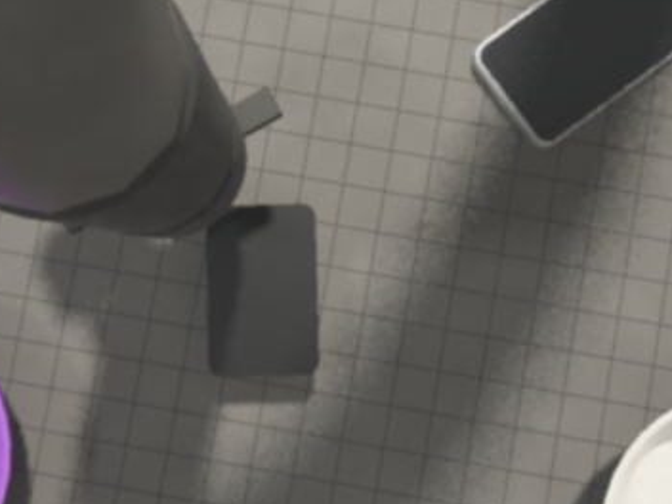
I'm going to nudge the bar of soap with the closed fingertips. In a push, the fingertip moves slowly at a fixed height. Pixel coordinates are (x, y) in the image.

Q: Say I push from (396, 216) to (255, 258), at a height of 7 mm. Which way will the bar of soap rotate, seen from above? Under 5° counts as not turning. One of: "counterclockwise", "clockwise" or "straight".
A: counterclockwise
